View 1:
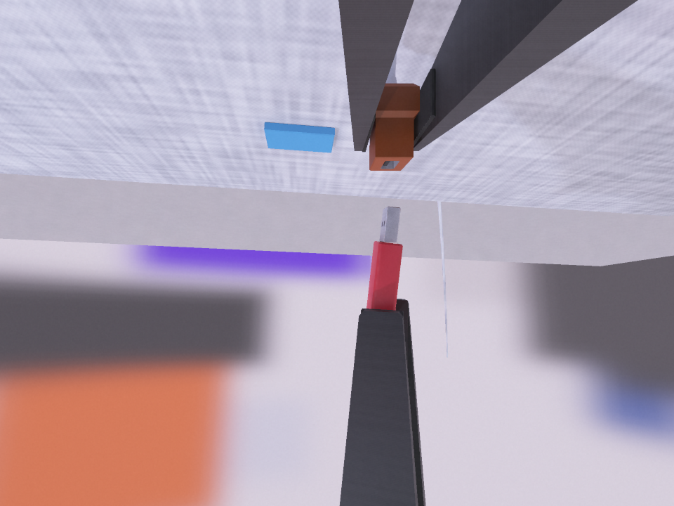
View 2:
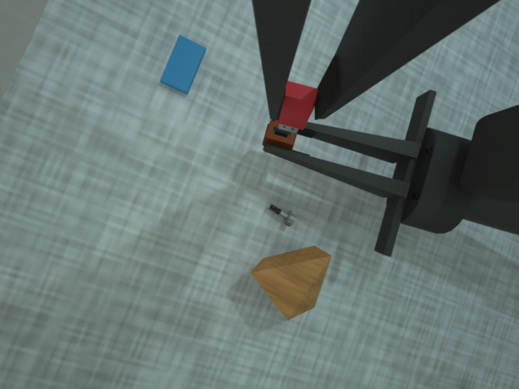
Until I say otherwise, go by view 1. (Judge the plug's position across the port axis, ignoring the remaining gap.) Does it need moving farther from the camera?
Yes.
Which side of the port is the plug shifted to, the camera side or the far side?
The camera side, 3.0 mm.
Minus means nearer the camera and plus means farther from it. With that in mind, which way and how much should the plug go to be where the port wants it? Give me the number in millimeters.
+3.0 mm
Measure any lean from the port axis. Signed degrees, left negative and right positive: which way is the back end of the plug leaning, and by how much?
-6°
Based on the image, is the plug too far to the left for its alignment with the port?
No
